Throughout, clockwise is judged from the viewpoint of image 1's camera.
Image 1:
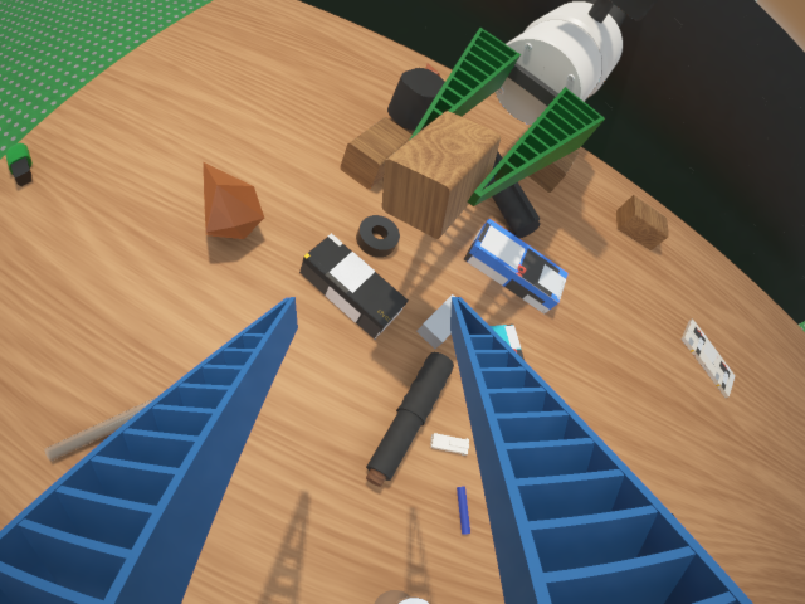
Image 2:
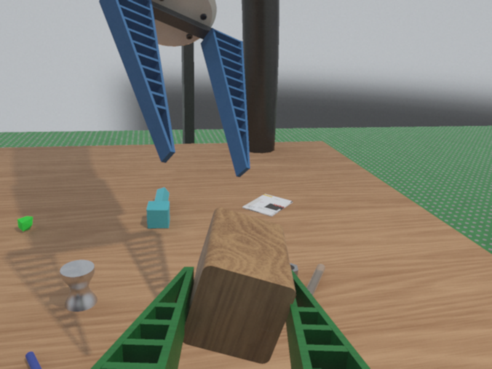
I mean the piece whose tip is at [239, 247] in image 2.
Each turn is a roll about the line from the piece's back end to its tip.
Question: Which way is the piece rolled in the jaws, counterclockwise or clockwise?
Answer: Counterclockwise
